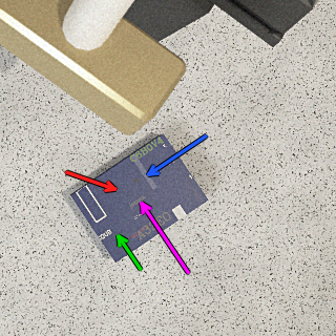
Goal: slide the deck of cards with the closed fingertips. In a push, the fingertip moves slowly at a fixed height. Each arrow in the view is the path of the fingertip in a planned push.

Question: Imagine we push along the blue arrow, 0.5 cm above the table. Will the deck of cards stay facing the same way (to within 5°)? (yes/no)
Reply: no
